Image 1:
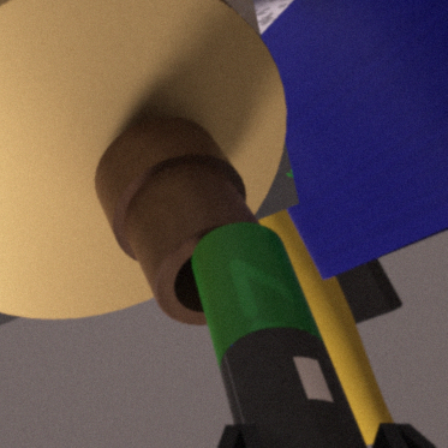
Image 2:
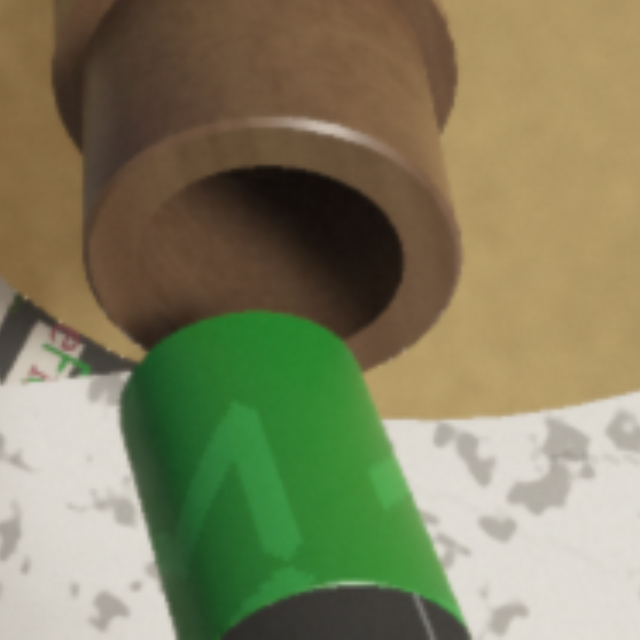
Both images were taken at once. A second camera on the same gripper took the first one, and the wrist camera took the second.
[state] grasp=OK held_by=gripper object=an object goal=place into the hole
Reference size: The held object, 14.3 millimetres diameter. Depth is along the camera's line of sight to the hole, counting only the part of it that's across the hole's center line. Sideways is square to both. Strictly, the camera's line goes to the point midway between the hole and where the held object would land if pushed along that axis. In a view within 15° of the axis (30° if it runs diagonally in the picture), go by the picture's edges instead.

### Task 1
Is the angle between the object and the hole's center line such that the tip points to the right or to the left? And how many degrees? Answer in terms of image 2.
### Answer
11 deg left
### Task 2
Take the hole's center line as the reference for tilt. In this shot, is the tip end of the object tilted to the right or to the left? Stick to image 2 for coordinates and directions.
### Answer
It's tilted to the left.
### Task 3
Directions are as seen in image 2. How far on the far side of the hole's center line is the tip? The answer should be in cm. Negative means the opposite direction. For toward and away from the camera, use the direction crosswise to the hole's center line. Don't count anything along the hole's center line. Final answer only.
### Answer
+0.7
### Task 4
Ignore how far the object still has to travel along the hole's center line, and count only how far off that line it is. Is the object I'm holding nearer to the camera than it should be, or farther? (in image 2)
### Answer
It's farther than it should be.
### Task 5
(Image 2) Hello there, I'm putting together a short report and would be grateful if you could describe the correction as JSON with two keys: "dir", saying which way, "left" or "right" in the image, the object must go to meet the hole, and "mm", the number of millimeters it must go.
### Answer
{"dir": "right", "mm": 2}
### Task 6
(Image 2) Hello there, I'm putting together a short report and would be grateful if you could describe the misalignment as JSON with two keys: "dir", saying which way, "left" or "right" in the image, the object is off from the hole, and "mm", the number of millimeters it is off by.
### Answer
{"dir": "left", "mm": 2}
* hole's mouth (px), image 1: [217, 277]
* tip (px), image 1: [237, 255]
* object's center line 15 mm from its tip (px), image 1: [264, 335]
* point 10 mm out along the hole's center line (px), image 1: [244, 324]
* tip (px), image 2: [238, 399]
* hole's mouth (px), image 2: [269, 263]
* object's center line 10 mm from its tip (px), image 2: [284, 533]
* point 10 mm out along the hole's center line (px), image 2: [282, 393]
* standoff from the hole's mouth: 0.4 cm
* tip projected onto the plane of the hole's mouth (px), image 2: [234, 354]
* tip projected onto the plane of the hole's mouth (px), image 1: [228, 240]
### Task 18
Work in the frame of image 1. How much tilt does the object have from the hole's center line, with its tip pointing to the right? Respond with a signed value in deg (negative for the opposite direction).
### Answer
+11
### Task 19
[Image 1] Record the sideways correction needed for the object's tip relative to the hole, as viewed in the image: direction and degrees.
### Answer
Left, 11°
